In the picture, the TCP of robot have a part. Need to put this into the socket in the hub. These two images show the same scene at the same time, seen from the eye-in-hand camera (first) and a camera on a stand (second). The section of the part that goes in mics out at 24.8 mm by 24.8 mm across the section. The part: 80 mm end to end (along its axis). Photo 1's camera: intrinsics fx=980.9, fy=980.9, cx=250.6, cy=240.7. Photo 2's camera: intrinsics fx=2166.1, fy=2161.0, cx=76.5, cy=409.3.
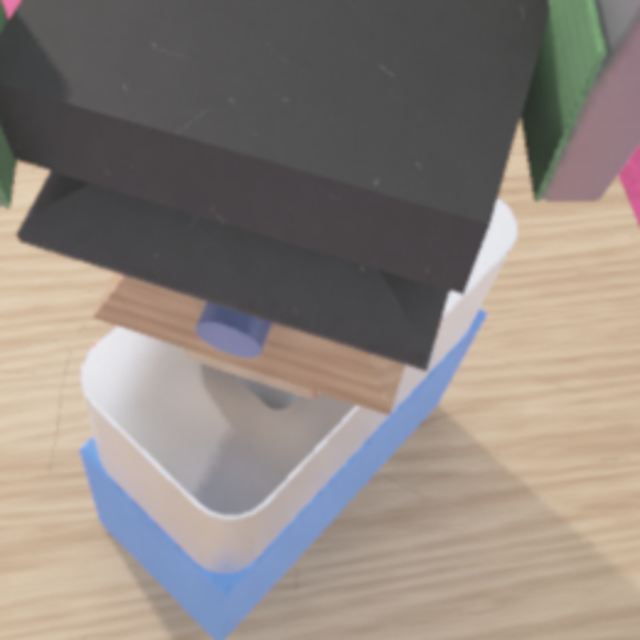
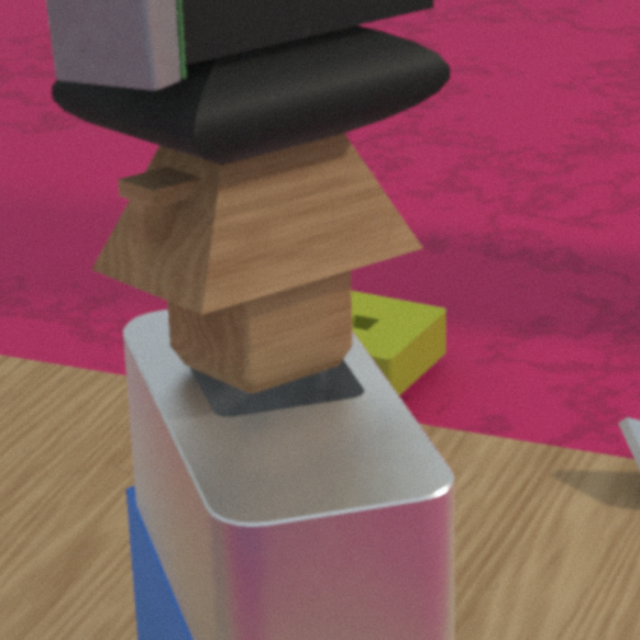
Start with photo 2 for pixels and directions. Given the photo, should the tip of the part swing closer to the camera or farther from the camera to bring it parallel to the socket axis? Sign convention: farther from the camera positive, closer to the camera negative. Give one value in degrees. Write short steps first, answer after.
Tip at (261, 364)
50 mm back along its center line: (249, 101)
If it were straight, that would be at (250, 108)
The difference has a component of 8.3 px farther from the camera
At about 1.9 px/mm, that's 8.3 / 1.9 = 4.4 mm
Its top leans asin(4.4 / 50) = 5° that way, so its tip points closer to the camera
Answer: +5

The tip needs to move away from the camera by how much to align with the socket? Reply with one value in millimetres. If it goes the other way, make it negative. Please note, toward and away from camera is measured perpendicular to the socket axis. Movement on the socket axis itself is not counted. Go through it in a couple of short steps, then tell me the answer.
Photo 2: tip at (261, 364), socket at (273, 374)
Photo 1: tip at (272, 325), socket at (274, 315)
Let g be the gap along the axis, d the offset away from photo 2's camera, and s the offset to the right in photo 2
s ≈ -2.1 mm
In photo 2 it looks 2.0 mm out along the axis: 0.9 g + 0.45 d = 2.0
In photo 1 it looks -1.8 mm out along the axis: 0.46 g - 0.59 d + 0.66 s = -1.8
Solving: g = 1.3 mm, d = 1.8 mm
Answer: -1.8

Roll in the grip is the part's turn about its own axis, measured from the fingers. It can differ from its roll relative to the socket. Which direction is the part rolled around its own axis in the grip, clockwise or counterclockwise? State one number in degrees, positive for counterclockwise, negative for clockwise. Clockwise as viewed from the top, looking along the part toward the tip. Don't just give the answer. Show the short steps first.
Across its tip, its midline runs from (215, 378) to (305, 349)
Square in the fingers, that would run from (230, 382) to (291, 345)
So it's rolled about 20° clockwise
Answer: -20

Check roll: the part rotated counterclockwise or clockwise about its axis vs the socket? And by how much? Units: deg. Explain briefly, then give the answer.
Across its tip, its midline runs from (215, 378) to (305, 349)
Matched to the socket, that would run from (205, 371) to (316, 356)
So it's rolled about 24° counterclockwise
Answer: Counterclockwise, 24 degrees

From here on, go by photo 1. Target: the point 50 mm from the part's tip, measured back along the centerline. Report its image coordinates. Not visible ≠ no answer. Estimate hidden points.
(270, 178)

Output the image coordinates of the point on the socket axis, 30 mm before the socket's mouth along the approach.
(287, 229)

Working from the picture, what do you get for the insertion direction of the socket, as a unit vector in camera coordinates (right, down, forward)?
[-0.05, 0.53, 0.85]

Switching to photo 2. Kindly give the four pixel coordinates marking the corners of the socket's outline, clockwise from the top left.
(182, 354), (325, 332), (368, 395), (216, 419)

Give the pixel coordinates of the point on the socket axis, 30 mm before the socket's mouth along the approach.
(267, 224)

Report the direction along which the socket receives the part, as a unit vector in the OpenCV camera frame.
[0.08, 0.89, 0.46]

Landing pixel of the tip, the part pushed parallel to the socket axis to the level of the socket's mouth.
(261, 370)

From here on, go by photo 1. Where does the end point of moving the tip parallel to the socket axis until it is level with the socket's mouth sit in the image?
(272, 329)

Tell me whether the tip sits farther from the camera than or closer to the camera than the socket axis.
Closer

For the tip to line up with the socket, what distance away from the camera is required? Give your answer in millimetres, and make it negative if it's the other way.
+2.8
